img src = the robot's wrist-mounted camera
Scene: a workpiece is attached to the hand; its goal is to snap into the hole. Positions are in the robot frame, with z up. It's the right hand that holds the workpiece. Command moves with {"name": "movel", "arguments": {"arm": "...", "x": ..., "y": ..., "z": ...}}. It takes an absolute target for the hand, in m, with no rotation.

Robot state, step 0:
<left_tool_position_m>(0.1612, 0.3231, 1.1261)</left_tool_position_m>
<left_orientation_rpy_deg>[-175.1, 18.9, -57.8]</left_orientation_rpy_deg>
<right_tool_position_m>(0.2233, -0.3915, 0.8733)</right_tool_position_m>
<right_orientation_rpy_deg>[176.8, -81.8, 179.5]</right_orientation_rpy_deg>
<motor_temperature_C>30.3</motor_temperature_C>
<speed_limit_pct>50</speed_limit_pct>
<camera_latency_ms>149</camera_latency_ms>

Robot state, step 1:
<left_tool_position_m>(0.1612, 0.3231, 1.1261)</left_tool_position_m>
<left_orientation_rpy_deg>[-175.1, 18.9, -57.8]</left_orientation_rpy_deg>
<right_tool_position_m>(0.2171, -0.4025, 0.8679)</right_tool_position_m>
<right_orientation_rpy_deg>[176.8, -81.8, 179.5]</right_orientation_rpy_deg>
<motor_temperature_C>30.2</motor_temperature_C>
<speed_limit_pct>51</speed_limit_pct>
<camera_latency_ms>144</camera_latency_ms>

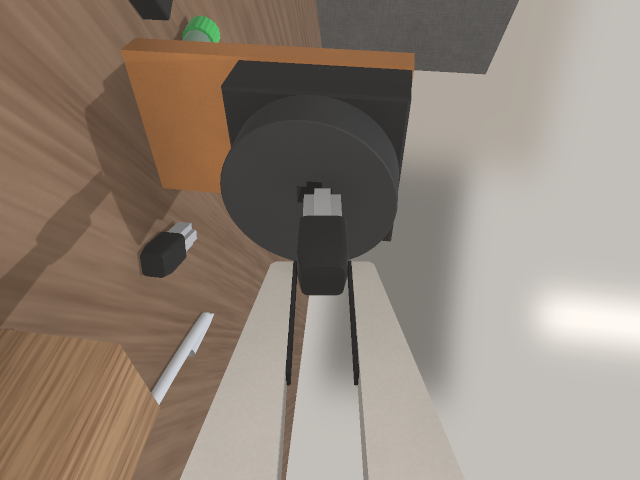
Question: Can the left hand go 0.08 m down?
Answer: {"name": "movel", "arguments": {"arm": "left", "x": 0.1612, "y": 0.3231, "z": 1.0461}}
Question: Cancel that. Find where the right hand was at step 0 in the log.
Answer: (0.2233, -0.3915, 0.8733)
